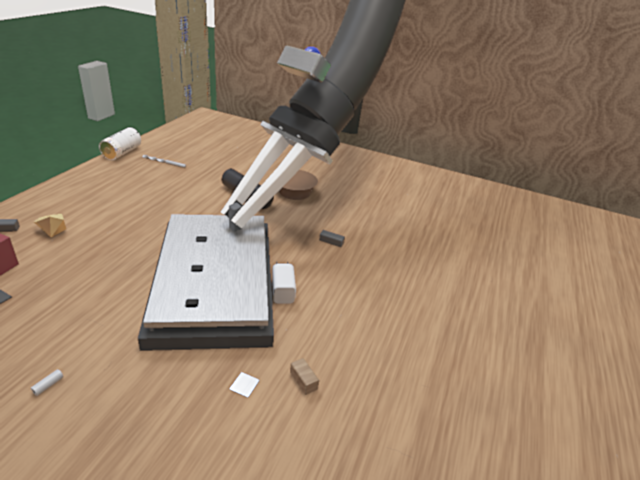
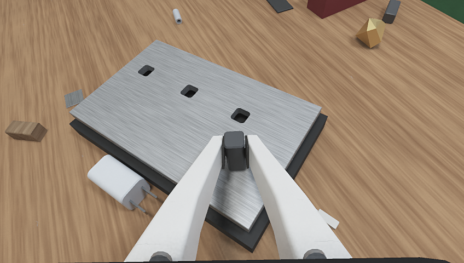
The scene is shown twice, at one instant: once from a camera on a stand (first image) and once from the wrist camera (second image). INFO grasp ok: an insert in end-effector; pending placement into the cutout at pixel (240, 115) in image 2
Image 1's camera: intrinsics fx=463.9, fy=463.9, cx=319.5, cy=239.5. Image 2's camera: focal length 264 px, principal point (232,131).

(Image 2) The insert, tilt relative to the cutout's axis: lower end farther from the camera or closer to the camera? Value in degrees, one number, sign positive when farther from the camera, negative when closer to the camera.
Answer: -1
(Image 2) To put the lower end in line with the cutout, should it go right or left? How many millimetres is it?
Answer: 6.1 mm right
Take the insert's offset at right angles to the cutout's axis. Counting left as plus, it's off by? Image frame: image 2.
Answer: 6.1 mm
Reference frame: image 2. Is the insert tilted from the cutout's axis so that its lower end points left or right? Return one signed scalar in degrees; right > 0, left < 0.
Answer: 0
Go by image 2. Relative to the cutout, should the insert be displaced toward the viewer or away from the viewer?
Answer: Away from the viewer
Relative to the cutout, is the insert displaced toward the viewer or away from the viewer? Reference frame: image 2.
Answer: Toward the viewer
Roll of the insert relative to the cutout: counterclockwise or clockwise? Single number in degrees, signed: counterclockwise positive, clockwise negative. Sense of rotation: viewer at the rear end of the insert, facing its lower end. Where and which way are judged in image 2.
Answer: 34
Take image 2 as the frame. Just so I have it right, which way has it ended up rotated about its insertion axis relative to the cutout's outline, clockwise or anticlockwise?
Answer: Anticlockwise
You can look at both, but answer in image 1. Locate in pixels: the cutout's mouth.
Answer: (201,239)
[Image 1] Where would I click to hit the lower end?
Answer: (235,228)
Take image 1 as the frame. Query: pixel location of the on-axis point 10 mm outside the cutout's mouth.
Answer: (201,232)
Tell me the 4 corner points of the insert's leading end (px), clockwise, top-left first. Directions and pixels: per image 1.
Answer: (229,227), (236,224), (242,228), (234,231)
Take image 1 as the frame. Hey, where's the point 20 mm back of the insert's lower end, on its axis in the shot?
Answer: (235,214)
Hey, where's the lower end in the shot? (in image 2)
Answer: (237,163)
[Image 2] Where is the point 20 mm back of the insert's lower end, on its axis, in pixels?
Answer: (235,148)
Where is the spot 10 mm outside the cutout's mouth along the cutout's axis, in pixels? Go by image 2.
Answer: (239,107)
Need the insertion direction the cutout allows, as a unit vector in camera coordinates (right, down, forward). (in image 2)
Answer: [0.07, 0.56, 0.82]
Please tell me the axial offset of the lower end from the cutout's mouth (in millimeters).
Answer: 1.4
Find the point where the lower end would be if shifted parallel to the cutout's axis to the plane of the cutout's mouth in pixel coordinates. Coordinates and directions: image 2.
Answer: (237,163)
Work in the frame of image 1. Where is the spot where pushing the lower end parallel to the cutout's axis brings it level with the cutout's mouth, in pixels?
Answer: (235,229)
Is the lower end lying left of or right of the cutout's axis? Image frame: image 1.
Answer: Right
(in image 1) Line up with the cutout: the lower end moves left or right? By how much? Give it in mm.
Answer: 39.8 mm left
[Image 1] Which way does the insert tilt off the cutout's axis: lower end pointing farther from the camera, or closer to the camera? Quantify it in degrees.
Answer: 0°
